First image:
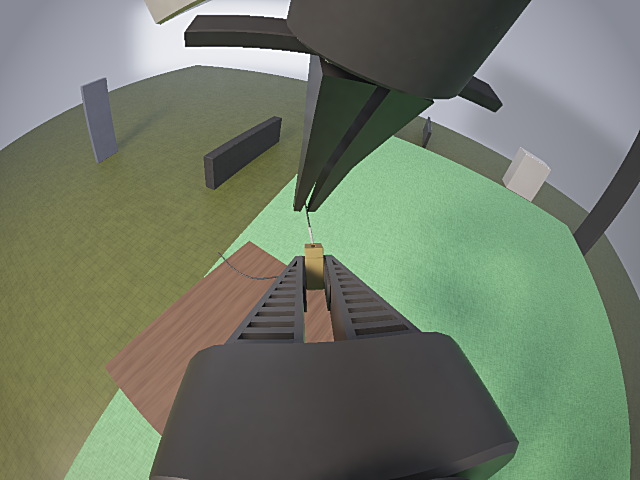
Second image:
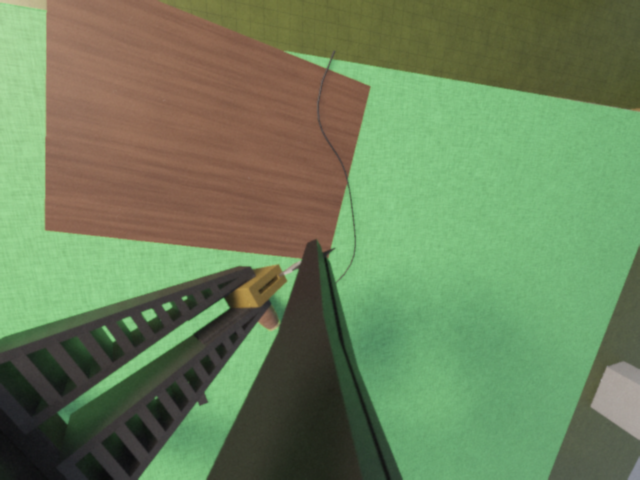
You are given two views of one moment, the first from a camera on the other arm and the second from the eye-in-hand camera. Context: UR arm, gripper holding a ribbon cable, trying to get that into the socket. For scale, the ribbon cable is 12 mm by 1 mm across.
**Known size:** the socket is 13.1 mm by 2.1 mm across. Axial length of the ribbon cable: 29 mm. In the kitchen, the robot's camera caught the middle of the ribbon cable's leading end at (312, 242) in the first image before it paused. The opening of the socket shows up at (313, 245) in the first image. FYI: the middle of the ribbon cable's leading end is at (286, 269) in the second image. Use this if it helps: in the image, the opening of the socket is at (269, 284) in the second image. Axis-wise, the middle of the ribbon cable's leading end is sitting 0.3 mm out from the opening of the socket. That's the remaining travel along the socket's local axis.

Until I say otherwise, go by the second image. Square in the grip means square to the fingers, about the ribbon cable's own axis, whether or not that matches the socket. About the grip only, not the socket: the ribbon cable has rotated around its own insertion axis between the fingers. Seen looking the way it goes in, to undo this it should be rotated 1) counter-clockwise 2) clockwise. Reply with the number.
1
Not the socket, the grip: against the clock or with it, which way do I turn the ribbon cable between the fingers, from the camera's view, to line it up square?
against
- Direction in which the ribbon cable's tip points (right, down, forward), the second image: [-0.69, 0.31, 0.66]
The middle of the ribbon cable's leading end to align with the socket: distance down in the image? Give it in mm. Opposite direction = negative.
5.8
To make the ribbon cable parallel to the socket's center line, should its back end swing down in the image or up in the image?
Down
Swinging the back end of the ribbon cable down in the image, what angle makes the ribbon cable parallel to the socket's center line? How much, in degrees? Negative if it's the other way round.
8
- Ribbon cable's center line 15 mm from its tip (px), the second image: (306, 262)
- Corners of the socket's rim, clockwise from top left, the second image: (258, 290), (277, 275), (279, 278), (260, 294)
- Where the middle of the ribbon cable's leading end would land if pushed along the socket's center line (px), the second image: (286, 269)
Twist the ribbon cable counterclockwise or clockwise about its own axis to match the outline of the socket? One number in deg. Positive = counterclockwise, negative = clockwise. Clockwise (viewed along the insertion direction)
3
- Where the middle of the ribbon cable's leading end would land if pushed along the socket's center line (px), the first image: (312, 242)
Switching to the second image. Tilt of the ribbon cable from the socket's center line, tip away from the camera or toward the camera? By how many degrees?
Away, 4°
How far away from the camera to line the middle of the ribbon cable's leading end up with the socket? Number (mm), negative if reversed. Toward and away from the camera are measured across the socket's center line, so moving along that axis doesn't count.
-11.8
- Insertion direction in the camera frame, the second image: [-0.76, 0.18, 0.63]
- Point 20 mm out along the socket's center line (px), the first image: (312, 210)
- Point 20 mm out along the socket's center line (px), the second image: (300, 280)
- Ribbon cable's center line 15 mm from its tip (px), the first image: (308, 218)
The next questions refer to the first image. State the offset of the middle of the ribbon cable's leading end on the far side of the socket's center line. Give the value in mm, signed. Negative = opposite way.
13.2
